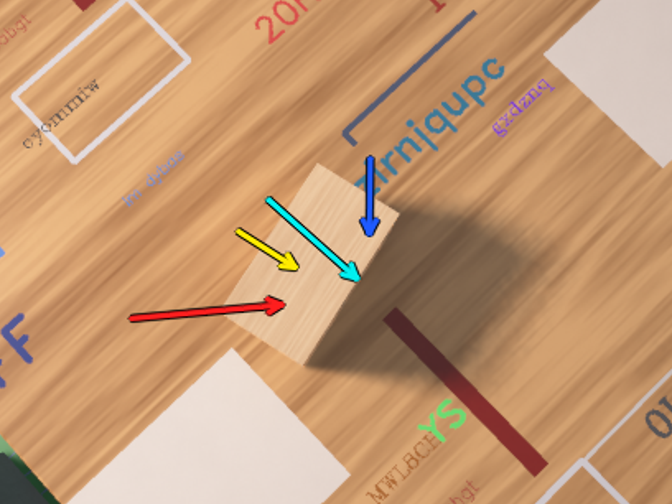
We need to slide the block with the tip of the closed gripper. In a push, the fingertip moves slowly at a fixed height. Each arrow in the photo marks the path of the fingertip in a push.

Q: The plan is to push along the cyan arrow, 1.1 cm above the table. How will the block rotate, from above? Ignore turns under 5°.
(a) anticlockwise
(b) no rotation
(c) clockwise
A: c
